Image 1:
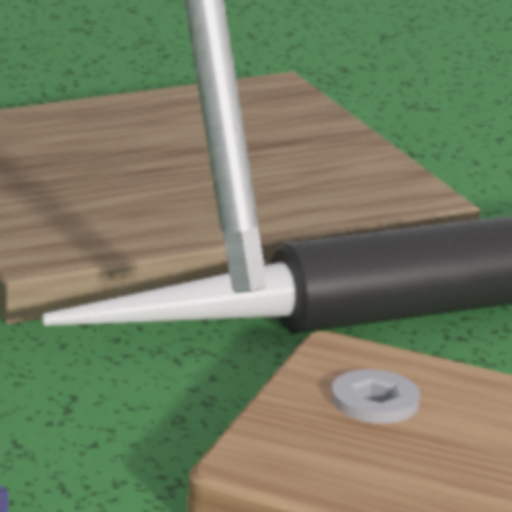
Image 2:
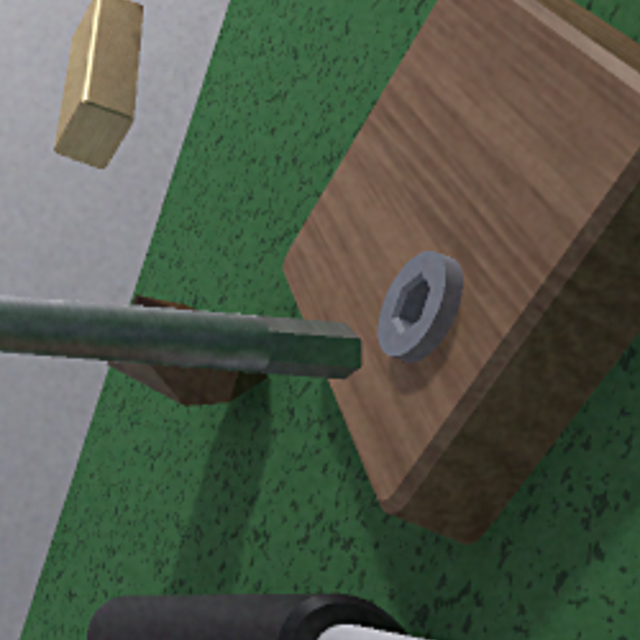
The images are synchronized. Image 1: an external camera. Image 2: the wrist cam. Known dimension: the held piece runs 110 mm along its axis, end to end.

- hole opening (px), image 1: [376, 390]
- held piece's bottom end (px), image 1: [249, 290]
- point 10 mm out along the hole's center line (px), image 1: [381, 334]
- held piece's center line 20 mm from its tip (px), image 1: [229, 165]
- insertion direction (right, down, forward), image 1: [-0.04, 0.89, 0.45]
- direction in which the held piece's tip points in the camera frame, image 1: [0.16, 0.97, 0.18]
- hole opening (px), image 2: [410, 303]
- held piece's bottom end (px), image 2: [348, 351]
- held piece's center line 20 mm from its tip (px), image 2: [162, 336]
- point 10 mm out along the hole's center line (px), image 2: [325, 272]
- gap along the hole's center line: 12.5 mm
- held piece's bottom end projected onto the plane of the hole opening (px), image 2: [471, 398]
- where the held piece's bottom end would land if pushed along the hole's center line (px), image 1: [244, 360]
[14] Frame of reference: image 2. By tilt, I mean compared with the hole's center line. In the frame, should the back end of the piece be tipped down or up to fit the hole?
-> up
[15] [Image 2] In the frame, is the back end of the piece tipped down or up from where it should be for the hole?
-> down
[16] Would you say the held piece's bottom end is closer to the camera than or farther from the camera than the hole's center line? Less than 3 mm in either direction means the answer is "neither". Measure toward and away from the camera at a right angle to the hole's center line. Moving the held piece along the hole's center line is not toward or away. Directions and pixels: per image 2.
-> closer
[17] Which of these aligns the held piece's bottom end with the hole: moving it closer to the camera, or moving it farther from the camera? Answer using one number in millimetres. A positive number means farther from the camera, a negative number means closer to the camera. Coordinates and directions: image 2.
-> +20.7
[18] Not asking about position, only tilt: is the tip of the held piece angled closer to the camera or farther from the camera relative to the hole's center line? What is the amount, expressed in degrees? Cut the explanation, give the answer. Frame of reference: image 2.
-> 13 degrees farther
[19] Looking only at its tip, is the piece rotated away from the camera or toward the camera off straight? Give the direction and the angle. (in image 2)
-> Away from the camera, 13°
